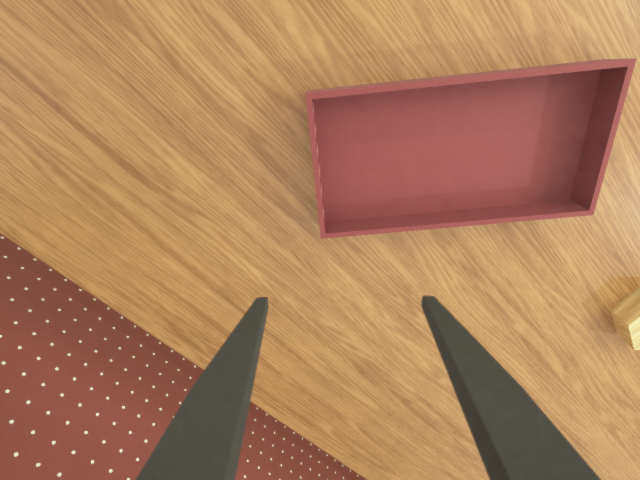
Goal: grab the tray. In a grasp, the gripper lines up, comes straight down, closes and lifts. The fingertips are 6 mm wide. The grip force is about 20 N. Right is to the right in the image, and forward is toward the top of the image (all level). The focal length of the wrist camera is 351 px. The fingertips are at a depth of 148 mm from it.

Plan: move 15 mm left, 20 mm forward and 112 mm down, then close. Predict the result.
The fingers miss it, and close on air.

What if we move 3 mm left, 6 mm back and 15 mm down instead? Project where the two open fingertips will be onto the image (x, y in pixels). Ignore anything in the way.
(267, 293) and (405, 291)

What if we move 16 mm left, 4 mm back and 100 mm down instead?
(264, 216) and (359, 216)

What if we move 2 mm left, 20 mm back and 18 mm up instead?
(261, 367) and (422, 366)

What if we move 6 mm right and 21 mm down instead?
(286, 274) and (422, 273)
